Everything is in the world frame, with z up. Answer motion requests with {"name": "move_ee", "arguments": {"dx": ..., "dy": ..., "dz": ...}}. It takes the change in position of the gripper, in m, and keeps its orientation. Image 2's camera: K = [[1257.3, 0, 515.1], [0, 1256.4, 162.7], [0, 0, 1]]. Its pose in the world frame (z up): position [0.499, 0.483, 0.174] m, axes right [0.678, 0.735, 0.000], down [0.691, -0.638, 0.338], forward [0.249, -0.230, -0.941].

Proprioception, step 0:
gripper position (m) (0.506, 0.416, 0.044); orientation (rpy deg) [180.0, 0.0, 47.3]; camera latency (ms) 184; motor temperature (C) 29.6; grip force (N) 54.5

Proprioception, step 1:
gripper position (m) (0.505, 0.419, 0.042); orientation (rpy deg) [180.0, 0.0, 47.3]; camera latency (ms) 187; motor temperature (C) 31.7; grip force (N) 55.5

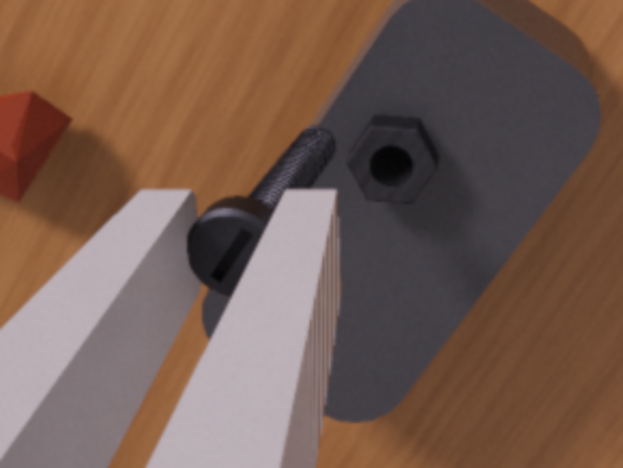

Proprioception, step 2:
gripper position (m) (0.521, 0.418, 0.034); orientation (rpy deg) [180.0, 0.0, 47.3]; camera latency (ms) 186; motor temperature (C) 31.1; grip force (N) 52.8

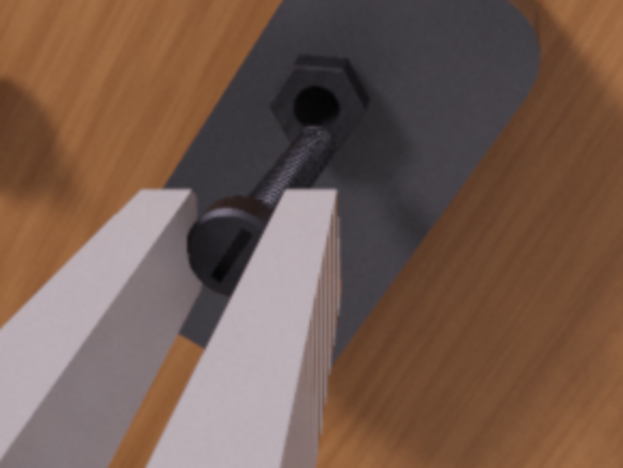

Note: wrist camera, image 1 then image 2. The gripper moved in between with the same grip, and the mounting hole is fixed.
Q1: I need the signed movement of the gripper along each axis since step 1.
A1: (0.016, -0.001, -0.008)
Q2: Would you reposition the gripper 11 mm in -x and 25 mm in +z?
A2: {"name": "move_ee", "arguments": {"dx": -0.011, "dy": 0.000, "dz": 0.025}}
